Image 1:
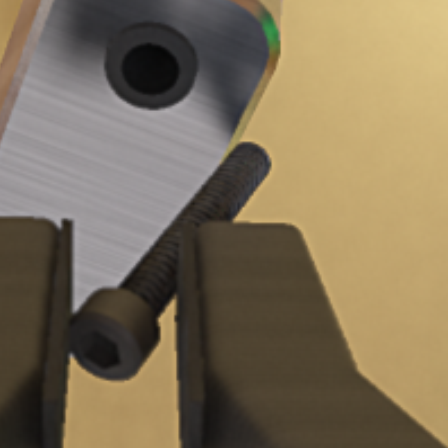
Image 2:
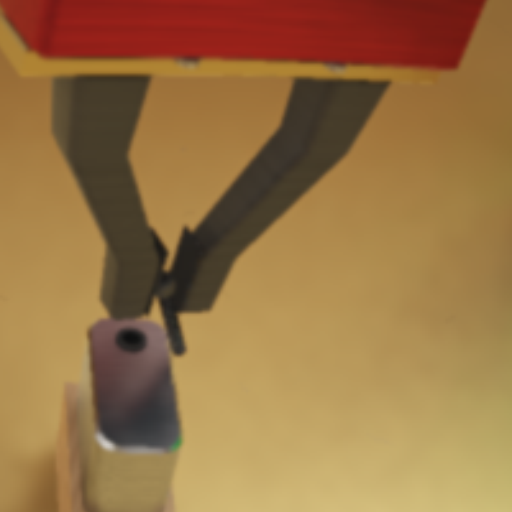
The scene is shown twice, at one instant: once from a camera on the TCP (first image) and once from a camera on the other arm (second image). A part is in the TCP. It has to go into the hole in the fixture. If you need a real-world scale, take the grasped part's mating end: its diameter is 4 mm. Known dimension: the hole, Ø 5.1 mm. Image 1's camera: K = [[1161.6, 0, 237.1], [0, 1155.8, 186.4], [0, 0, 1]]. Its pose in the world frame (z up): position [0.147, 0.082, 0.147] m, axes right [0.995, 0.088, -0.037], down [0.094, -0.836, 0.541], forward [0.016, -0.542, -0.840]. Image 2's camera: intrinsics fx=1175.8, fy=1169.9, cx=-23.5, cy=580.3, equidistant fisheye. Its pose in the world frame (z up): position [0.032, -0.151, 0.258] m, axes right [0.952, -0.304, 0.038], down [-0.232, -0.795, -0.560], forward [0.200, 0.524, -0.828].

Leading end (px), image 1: (252, 159)
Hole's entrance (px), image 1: (150, 69)
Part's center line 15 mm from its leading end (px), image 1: (180, 249)
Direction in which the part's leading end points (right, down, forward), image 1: [0.39, -0.49, 0.78]
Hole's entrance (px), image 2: (131, 338)
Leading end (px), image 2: (179, 350)
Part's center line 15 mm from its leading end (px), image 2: (169, 313)
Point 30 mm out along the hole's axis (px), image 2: (148, 246)
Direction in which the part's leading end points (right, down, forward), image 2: [0.29, 0.42, 0.86]
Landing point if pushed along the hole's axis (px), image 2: (178, 352)
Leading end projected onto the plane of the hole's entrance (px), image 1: (252, 155)
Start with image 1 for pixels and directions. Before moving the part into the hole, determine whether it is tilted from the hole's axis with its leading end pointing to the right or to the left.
Right
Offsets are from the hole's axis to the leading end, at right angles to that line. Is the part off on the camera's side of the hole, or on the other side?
the other side
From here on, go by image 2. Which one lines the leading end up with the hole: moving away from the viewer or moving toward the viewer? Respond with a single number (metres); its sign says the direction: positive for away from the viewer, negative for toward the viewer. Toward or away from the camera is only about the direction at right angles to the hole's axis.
0.0015
